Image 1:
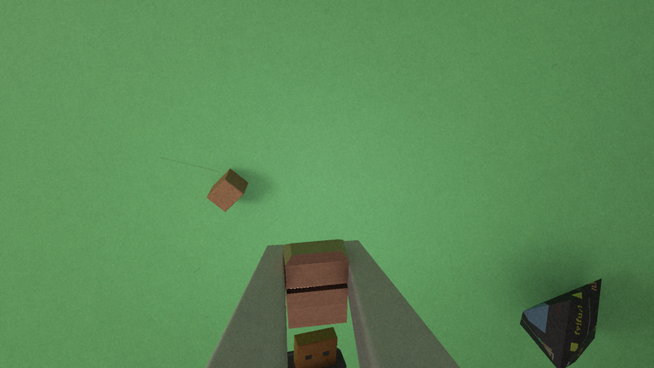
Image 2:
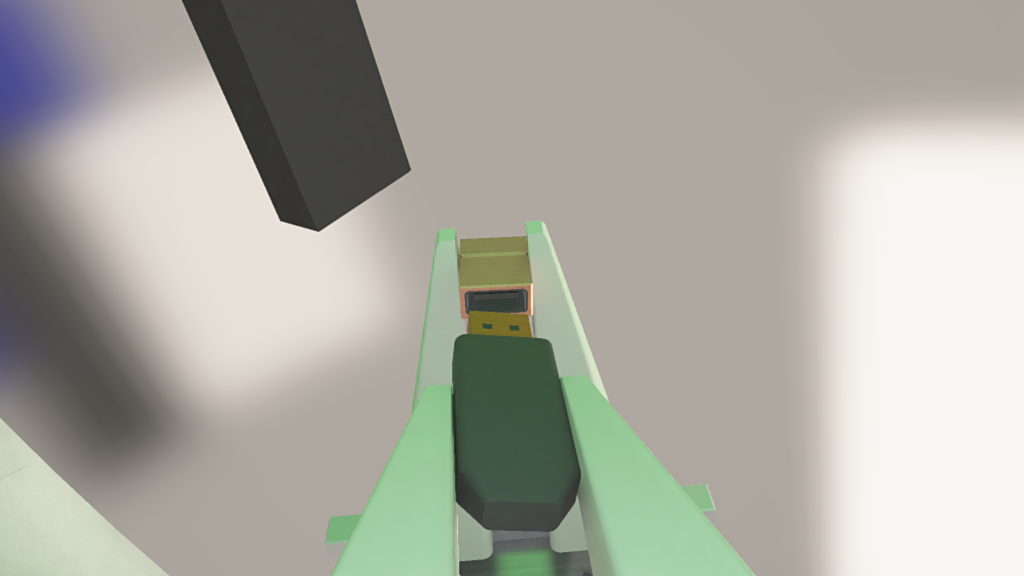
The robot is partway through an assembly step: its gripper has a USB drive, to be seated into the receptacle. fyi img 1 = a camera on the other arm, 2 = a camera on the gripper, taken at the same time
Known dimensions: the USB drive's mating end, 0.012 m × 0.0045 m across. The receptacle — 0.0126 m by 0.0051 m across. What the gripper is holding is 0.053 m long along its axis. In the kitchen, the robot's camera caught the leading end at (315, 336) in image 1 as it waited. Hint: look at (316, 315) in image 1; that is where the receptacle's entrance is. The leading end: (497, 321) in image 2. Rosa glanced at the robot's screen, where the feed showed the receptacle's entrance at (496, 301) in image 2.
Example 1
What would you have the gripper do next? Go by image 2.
Swing the USB drive's back end 2.1 degrees left, pivoting on its leading end. Turn it 8.7 degrees counterclockwise, as seen from its back end. Move the USB drive 1.9 mm farther from the camera. Then push it straight in.

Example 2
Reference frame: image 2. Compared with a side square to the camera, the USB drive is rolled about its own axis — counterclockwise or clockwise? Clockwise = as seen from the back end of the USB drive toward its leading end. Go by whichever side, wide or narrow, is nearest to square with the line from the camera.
Clockwise

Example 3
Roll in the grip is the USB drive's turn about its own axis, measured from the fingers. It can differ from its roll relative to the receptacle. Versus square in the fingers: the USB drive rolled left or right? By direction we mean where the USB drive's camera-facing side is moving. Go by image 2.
Right
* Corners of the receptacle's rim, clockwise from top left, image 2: (466, 293), (525, 290), (526, 310), (467, 313)
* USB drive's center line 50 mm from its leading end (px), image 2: (520, 502)
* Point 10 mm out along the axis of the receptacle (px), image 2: (497, 327)
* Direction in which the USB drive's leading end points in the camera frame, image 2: [-0.08, -0.49, 0.87]
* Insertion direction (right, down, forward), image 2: [-0.05, -0.51, 0.86]
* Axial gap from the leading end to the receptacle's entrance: 10.5 mm
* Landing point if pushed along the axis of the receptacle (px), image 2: (496, 294)
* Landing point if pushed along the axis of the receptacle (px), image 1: (315, 310)

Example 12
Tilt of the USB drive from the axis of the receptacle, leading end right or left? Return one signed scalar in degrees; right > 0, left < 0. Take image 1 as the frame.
2.2

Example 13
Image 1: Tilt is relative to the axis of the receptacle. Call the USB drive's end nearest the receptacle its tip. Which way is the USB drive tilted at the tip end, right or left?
Right
